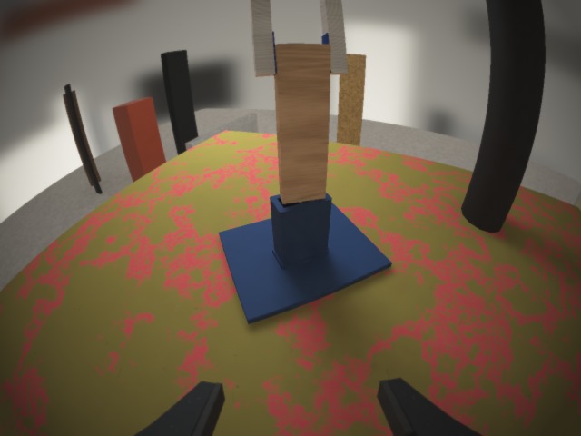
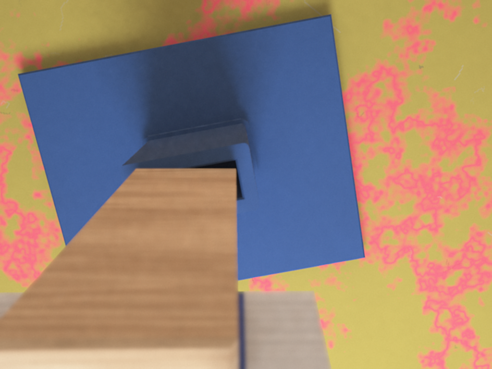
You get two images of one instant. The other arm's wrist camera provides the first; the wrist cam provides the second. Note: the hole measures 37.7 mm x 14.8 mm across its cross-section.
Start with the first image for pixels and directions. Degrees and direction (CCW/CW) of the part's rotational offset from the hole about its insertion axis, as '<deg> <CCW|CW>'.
11 CW

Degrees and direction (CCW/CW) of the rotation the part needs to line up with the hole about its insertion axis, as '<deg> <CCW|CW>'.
11 CCW

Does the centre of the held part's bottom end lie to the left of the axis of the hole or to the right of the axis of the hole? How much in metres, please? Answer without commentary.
0.001 m right

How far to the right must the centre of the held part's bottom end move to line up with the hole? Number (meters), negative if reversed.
-0.001

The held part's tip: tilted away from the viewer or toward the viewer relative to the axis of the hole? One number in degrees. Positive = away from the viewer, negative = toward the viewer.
0

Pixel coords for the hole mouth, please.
[300, 197]

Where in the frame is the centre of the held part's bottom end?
[302, 197]

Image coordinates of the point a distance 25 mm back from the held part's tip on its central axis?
[302, 172]

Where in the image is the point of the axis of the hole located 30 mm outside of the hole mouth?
[300, 166]

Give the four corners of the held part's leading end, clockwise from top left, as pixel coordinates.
[281, 197], [319, 191], [323, 198], [284, 204]

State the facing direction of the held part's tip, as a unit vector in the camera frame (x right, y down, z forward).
[0.02, 0.82, 0.58]

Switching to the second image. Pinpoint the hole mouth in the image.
[190, 188]

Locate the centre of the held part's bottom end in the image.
[186, 186]

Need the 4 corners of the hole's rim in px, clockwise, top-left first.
[137, 178], [235, 160], [242, 197], [146, 215]

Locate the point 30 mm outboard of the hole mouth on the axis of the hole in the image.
[182, 209]

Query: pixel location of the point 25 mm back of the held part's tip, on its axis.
[180, 204]

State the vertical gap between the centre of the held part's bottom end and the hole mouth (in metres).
0.000

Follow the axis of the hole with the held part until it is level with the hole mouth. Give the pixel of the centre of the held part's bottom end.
[186, 186]

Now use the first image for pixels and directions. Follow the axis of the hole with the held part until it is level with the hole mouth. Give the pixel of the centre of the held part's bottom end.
[302, 198]
